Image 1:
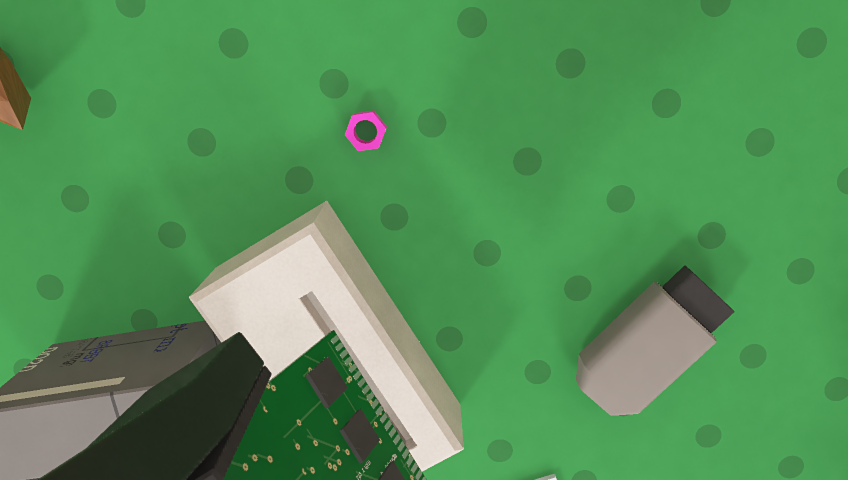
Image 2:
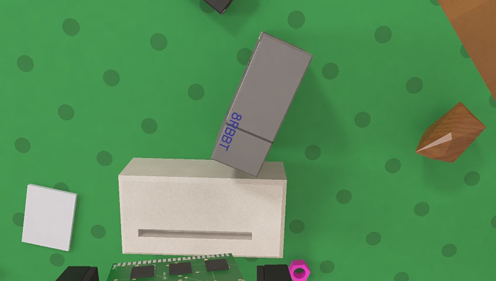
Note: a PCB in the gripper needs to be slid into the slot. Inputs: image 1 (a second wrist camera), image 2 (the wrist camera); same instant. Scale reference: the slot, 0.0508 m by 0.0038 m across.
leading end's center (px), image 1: [384, 416]
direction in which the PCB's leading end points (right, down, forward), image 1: [0.30, -0.21, 0.93]
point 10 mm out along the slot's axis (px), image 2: [192, 246]
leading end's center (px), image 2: [173, 259]
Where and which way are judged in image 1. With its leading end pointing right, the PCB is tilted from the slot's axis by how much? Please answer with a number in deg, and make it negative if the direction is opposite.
17
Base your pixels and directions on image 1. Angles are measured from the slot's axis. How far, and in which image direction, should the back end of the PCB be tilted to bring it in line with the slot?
17° to the right
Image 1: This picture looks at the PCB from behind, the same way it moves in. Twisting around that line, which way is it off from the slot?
Counterclockwise.
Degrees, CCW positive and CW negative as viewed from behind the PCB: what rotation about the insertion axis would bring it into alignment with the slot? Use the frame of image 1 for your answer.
-2°
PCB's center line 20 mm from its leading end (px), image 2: [174, 276]
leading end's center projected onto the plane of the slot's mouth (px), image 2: [179, 242]
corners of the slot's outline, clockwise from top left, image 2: [138, 229], [252, 232], [251, 240], [138, 237]
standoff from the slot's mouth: 14.6 mm
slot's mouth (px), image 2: [195, 234]
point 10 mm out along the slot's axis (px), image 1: [356, 392]
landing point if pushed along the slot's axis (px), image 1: [388, 388]
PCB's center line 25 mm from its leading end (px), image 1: [343, 468]
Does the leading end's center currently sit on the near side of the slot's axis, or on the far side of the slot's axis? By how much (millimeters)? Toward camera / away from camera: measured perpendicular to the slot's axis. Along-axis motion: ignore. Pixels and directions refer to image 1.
far side, 2.8 mm
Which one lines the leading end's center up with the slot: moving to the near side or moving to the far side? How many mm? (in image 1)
near side, 2.8 mm
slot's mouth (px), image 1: [359, 374]
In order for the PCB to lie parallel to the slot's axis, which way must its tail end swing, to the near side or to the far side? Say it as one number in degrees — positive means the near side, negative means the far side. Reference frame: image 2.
-16
